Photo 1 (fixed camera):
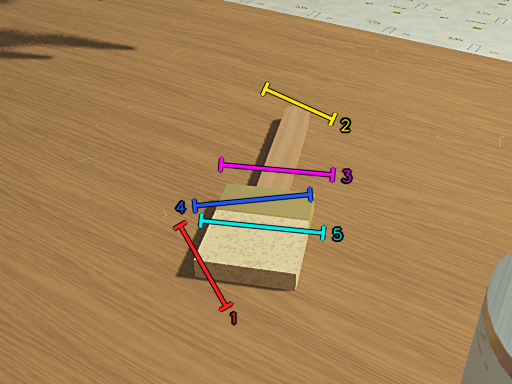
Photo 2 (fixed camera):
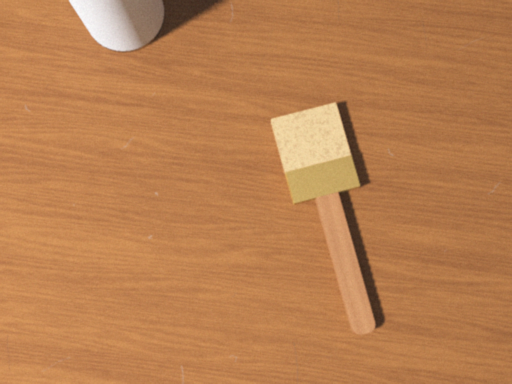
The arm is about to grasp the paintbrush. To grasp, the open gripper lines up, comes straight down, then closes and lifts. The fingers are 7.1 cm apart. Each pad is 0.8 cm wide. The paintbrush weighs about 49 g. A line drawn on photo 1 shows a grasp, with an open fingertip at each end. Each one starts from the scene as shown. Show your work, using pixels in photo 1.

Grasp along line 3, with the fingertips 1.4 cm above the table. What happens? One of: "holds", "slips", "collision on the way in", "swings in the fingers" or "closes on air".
Open fingertips: [220, 164] and [332, 174]
Way in: clear.
Between the pads: nothing. They close 0.2 cm short of it.
Answer: closes on air

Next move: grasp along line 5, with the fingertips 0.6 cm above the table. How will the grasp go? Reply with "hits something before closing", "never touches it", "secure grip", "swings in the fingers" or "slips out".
Open fingertips: [201, 220] and [323, 233]
Way in: clear.
The fingers overlap it by 0.7 cm from their tips.
Width at the pads: 5.3 cm
Once gripped, the pads press on it head-on.
Weight: about 49 g
Center of mass: [270, 198], 2.7 cm horizontally from the middle of where it's gripped
The pads can hold that.
Answer: secure grip
